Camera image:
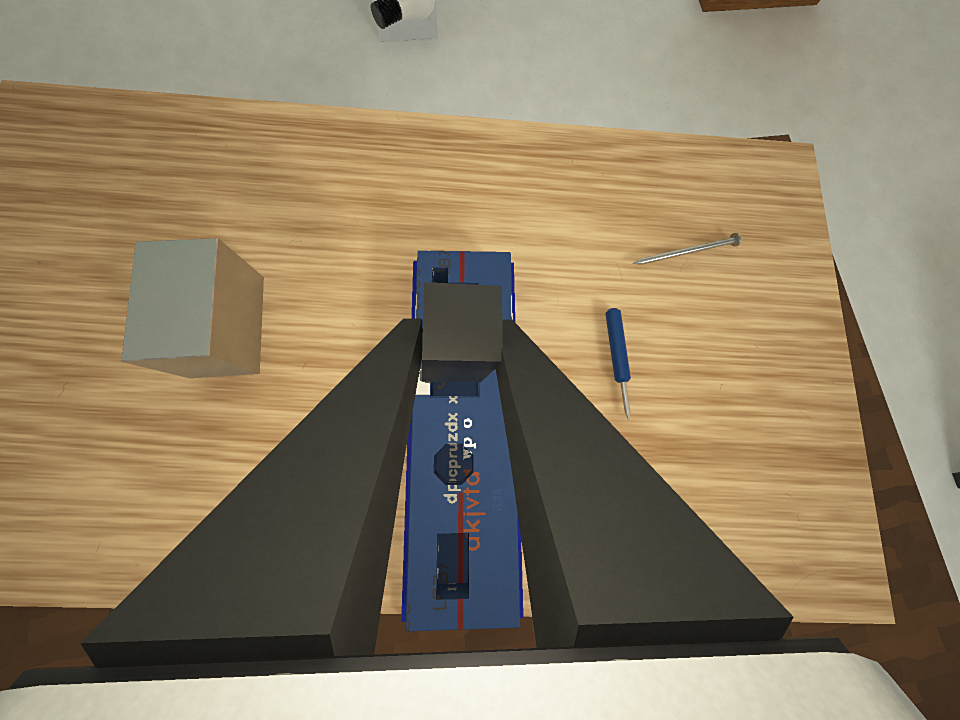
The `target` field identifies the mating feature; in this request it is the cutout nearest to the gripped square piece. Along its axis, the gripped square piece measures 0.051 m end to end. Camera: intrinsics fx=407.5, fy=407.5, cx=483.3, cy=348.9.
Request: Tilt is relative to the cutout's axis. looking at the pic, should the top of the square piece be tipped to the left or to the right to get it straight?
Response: left
